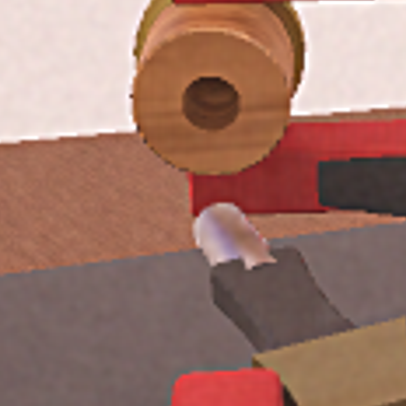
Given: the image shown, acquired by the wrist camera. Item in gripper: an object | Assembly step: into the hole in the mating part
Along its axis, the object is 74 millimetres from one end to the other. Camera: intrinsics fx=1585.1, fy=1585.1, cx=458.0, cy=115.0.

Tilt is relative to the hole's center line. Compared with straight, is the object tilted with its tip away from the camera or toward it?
It's tilted with its tip away from the camera.
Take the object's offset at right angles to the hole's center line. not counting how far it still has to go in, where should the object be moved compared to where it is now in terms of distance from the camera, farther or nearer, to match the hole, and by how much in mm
nearer, 10.3 mm
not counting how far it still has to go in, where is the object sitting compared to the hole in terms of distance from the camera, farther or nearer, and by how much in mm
farther, 10.3 mm
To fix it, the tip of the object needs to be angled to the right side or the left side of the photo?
It needs to be angled to the right side.
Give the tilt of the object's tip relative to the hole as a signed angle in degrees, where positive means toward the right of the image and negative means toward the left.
-19.7°
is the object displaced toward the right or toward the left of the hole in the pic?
toward the right
